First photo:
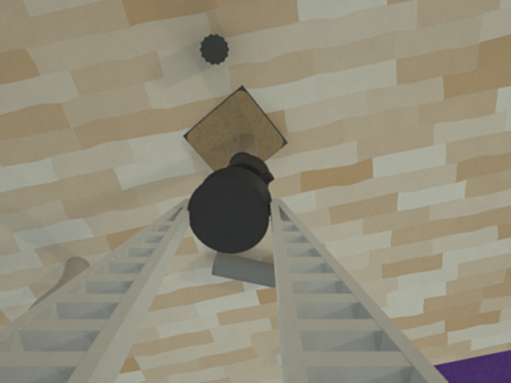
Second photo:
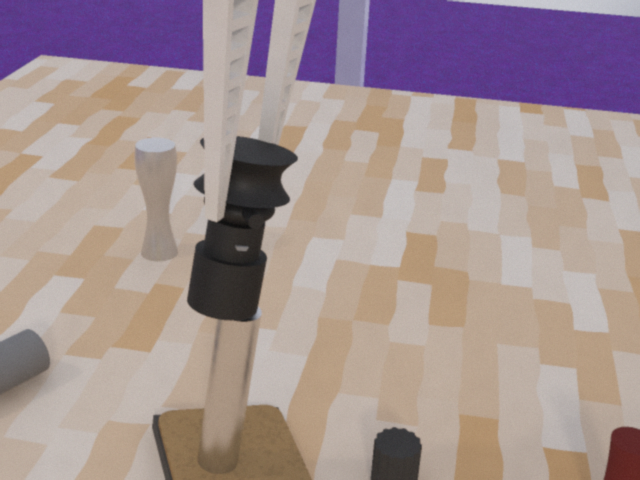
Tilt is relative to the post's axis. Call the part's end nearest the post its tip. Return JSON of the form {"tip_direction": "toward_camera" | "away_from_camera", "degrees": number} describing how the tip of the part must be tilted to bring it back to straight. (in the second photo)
{"tip_direction": "away_from_camera", "degrees": 6}
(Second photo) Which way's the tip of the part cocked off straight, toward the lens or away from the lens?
Toward
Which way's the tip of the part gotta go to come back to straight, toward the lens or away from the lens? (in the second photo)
Away
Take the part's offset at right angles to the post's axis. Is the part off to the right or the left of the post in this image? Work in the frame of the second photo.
The left
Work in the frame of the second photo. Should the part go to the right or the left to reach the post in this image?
The right
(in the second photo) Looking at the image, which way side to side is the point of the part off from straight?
Left
